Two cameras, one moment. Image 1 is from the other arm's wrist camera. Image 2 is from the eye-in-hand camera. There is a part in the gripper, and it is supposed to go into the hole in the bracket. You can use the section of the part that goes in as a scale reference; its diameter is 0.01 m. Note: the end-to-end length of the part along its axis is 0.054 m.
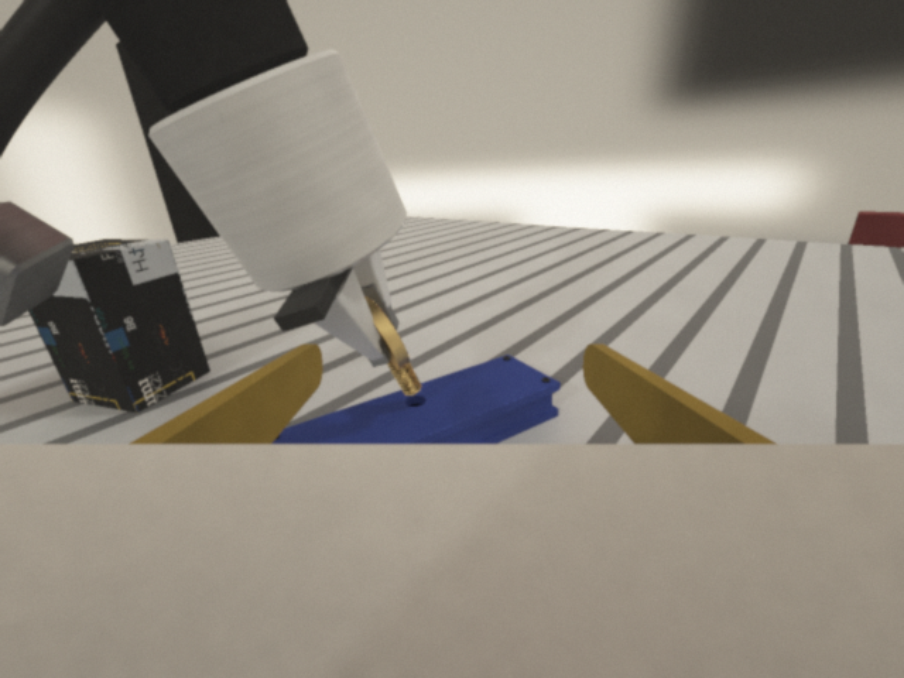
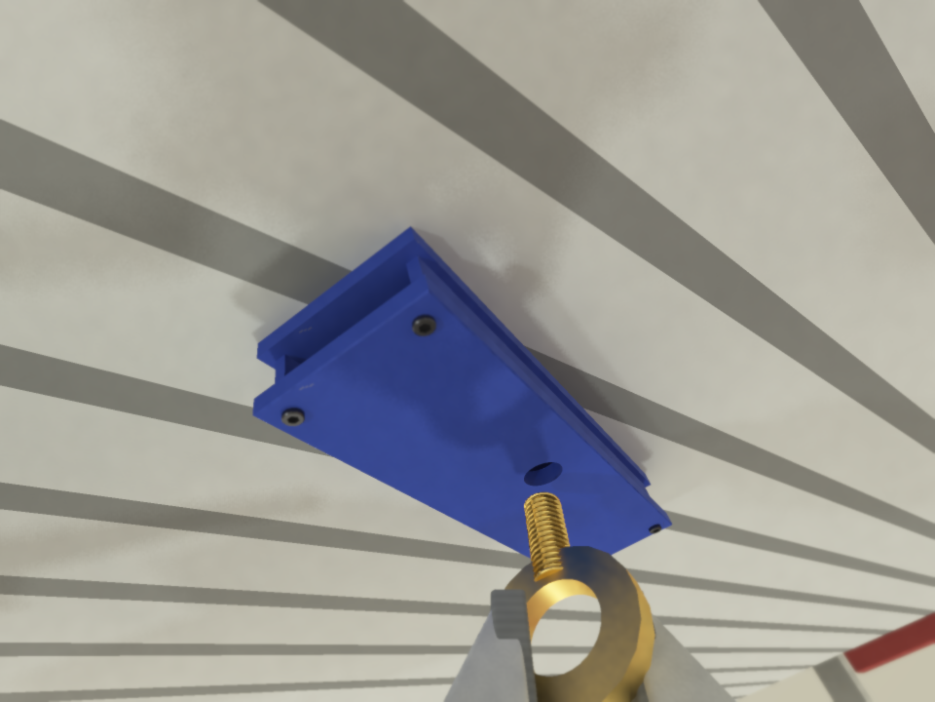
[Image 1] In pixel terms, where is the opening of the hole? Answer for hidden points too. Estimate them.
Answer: (415, 401)
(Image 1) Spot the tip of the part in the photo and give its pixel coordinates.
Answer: (412, 389)
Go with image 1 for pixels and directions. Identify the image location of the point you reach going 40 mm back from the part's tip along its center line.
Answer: (377, 326)
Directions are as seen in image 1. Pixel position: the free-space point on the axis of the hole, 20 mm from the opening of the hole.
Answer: (411, 366)
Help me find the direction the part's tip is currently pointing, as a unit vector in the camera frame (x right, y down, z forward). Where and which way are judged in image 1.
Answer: [0.34, 0.75, 0.56]
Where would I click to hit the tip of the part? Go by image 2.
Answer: (542, 505)
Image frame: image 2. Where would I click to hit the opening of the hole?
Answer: (543, 474)
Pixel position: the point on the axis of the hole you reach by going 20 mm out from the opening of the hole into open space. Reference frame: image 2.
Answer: (569, 541)
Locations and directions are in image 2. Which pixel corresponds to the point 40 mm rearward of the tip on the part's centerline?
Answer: (567, 651)
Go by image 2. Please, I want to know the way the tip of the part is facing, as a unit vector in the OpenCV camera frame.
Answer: [0.00, -0.47, 0.88]
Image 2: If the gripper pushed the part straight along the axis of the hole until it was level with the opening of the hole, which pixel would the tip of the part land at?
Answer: (532, 476)
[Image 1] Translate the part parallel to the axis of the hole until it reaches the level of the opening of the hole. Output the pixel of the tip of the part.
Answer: (414, 404)
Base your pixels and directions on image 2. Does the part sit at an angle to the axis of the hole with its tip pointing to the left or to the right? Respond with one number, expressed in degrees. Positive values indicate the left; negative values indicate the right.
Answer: -7
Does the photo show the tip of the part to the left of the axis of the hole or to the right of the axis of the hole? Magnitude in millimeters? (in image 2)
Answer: left, 3 mm
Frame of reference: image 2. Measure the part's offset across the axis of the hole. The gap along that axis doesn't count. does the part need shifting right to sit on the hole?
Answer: yes
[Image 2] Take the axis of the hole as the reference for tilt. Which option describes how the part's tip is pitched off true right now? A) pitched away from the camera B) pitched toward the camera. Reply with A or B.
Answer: A
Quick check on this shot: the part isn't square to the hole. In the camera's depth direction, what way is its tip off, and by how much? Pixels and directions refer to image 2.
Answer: Away from the camera, 20°
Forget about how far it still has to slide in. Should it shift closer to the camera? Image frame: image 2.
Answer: No
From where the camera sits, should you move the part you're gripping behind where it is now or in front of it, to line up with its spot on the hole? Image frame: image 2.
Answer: Behind
